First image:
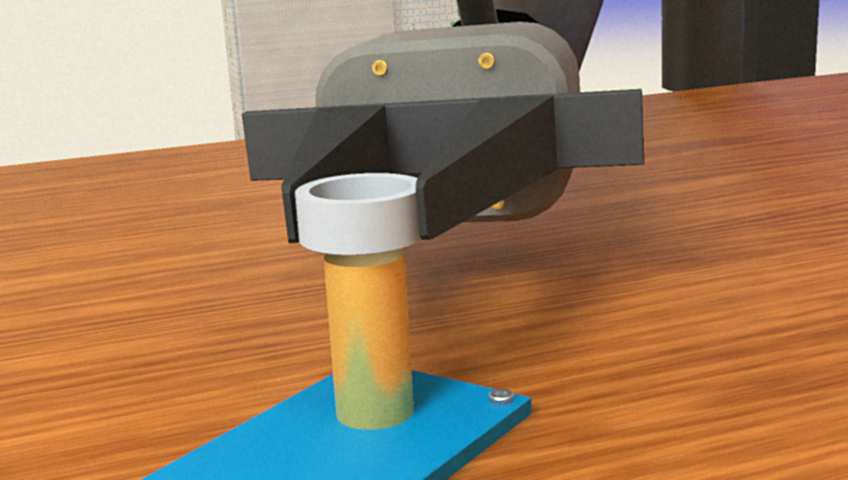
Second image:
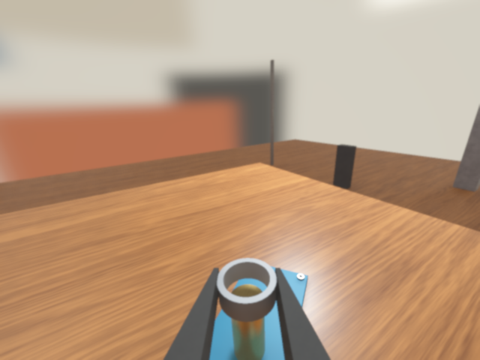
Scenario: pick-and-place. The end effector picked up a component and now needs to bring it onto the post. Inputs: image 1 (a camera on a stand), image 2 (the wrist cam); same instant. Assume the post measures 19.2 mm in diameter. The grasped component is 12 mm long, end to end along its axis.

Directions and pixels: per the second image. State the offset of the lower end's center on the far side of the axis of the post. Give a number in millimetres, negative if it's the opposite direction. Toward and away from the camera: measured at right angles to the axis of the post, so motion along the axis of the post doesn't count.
-1.9

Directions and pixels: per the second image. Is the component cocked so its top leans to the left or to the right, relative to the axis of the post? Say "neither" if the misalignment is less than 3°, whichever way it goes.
neither
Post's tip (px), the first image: (364, 254)
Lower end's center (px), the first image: (363, 236)
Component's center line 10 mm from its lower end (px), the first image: (360, 196)
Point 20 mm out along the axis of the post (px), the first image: (358, 172)
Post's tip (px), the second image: (246, 297)
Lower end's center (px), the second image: (247, 295)
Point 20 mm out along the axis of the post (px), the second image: (245, 268)
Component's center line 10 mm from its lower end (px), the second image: (246, 280)
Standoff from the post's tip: 3.9 mm
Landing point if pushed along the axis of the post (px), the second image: (247, 300)
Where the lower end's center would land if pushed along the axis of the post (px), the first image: (364, 252)
